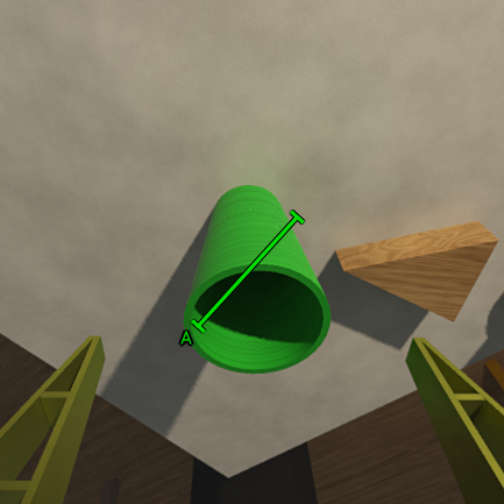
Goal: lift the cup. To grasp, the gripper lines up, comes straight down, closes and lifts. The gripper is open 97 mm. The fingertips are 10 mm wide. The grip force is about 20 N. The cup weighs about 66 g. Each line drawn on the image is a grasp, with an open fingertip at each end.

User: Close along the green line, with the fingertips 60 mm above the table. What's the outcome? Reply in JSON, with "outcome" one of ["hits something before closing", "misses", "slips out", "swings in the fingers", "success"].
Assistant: {"outcome": "success"}
